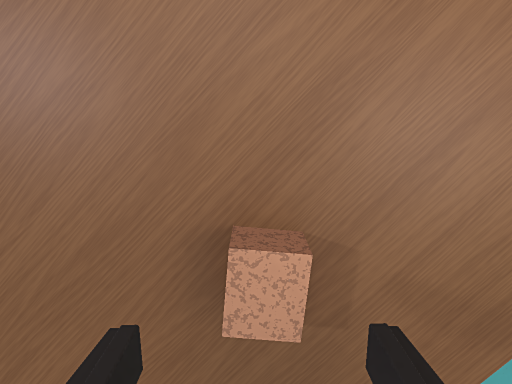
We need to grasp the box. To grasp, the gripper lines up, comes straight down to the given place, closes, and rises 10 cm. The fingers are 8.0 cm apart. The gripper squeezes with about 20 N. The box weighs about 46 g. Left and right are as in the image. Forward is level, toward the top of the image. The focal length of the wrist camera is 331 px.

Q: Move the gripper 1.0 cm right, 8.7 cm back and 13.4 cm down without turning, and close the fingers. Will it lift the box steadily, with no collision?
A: No.
